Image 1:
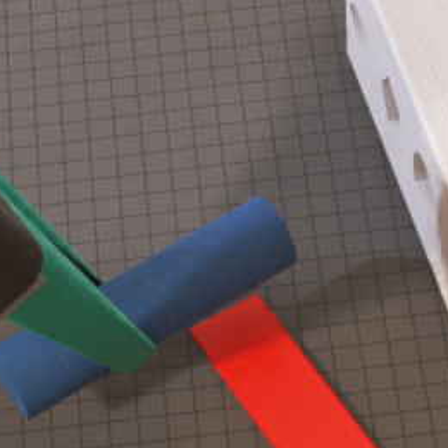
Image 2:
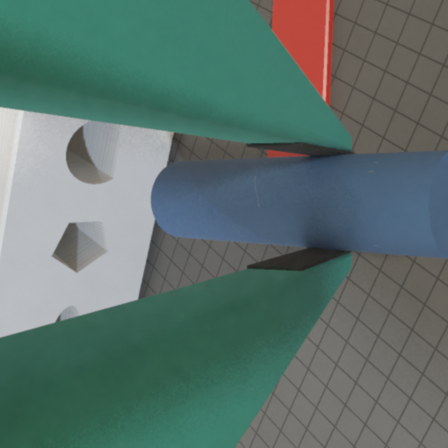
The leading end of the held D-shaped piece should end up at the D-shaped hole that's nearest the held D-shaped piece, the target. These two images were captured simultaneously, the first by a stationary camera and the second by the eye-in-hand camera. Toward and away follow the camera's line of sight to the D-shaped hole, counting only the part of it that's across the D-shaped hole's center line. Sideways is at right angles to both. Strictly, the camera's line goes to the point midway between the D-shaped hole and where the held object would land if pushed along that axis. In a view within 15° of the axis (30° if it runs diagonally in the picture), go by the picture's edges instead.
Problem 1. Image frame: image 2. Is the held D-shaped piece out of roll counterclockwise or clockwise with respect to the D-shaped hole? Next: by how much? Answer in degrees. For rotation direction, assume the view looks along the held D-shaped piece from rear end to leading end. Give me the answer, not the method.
0 degrees
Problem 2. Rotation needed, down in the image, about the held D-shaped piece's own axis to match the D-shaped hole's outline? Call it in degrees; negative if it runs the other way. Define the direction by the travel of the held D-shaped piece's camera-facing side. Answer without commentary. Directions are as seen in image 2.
0
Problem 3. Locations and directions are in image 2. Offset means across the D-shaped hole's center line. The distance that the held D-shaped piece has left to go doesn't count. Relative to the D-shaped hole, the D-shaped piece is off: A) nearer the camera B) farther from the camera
B
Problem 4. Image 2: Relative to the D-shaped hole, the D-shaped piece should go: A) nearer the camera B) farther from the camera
A
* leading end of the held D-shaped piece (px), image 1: (274, 230)
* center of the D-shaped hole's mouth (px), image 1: (424, 190)
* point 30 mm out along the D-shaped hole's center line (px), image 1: (324, 214)
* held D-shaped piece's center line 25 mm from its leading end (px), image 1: (201, 273)
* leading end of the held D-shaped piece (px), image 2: (183, 199)
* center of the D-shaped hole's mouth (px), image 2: (100, 151)
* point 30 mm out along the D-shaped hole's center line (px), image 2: (149, 181)
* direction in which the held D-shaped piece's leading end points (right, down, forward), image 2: [-0.79, 0.00, 0.61]
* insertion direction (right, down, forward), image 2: [-0.74, -0.34, 0.58]
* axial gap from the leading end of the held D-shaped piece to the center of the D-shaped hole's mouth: 45 mm
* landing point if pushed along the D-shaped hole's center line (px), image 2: (105, 152)
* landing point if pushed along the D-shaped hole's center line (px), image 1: (424, 195)
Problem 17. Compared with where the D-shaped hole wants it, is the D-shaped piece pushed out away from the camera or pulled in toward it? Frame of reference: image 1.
Pushed out
